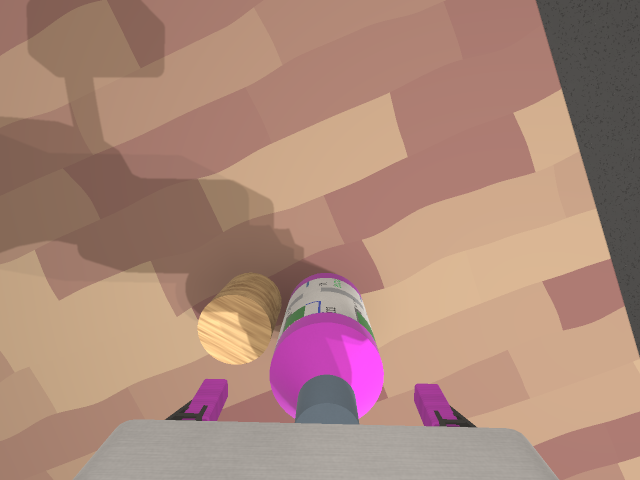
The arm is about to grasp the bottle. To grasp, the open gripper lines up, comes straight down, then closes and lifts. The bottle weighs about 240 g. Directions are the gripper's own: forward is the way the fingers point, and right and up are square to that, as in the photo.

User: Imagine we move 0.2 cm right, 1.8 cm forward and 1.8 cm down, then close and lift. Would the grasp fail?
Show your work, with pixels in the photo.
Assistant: Open fingertips: (244, 401) and (406, 405)
Their height above the table: 12.4 cm
Way in: clear.
The fingers overlap it by 1.9 cm from their tips.
Width at the pads: 2.7 cm
Once gripped, the pads press on it head-on.
Weight: about 240 g
Center of mass: (326, 341), 0.0 cm horizontally from the middle of where it's gripped
The pads can hold that.
Answer: No
